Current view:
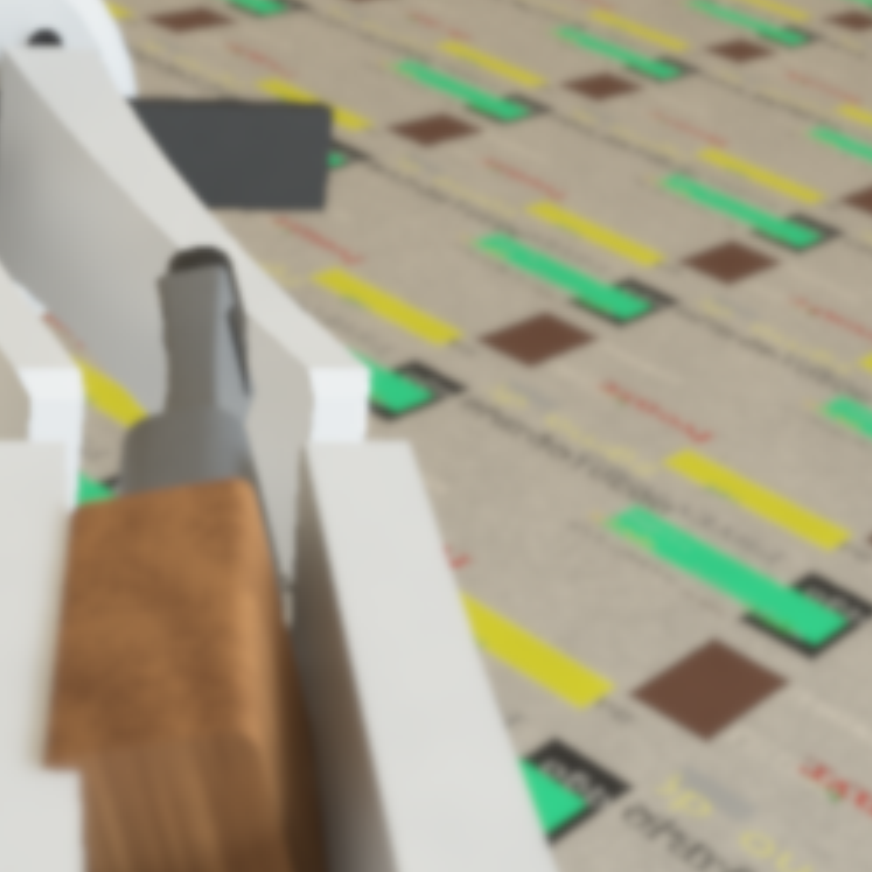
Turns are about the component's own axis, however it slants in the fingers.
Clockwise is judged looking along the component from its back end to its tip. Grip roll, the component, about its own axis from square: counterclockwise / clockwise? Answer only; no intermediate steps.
Counterclockwise
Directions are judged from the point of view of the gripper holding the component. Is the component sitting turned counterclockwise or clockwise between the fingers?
Counterclockwise
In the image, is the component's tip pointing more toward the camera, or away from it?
Away
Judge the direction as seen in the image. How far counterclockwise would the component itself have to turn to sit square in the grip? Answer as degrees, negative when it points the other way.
-14
